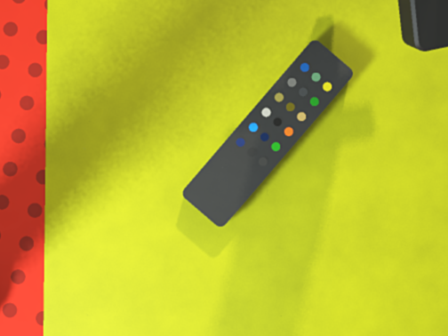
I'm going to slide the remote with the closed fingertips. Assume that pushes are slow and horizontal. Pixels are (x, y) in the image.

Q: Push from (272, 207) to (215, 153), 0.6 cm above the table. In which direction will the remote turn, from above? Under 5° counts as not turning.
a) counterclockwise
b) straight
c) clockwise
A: c
